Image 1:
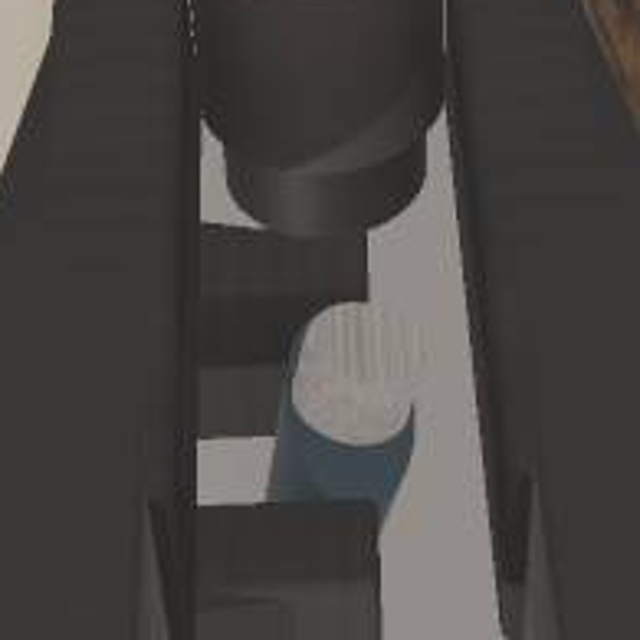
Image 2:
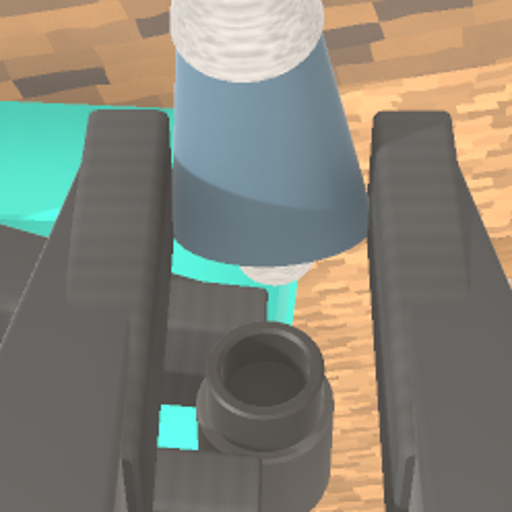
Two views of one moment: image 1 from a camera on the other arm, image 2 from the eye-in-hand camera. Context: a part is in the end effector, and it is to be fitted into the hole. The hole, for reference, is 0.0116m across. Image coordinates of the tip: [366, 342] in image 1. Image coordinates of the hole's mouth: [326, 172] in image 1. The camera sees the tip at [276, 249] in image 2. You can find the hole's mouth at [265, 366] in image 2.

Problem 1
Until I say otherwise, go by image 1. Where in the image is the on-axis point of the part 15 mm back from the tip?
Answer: [330, 472]
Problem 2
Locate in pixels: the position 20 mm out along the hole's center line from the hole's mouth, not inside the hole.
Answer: [335, 356]
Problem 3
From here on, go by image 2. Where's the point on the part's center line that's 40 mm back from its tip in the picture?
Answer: [252, 59]
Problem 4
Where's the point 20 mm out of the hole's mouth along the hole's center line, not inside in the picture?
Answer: [265, 265]
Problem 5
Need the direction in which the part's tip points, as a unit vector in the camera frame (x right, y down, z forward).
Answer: [0.02, 0.59, 0.80]
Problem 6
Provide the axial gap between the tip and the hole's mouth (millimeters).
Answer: 20 mm
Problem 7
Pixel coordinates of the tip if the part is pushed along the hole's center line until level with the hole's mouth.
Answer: [275, 349]
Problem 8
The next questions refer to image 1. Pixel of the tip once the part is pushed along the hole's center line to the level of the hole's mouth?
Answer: [360, 159]
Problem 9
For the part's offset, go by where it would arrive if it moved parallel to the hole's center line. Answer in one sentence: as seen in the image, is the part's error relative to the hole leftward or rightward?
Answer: Its error is rightward.
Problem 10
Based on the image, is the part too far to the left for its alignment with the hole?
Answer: No
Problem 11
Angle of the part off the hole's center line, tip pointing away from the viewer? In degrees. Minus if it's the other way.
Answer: 4
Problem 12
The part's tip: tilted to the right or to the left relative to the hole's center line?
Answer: Right
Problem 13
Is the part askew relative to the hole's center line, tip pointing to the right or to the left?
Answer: Right
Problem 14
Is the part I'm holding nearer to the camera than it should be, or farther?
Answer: It's farther than it should be.
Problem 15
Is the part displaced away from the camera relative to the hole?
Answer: Yes
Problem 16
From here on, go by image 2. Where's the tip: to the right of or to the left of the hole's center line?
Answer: Right
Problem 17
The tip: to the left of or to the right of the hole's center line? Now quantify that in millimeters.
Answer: Right, 1 mm
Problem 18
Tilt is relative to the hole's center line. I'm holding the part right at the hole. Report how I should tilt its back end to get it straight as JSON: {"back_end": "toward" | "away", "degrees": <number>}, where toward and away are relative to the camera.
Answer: {"back_end": "away", "degrees": 14}
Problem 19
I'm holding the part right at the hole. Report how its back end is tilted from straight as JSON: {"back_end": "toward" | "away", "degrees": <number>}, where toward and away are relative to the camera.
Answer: {"back_end": "toward", "degrees": 14}
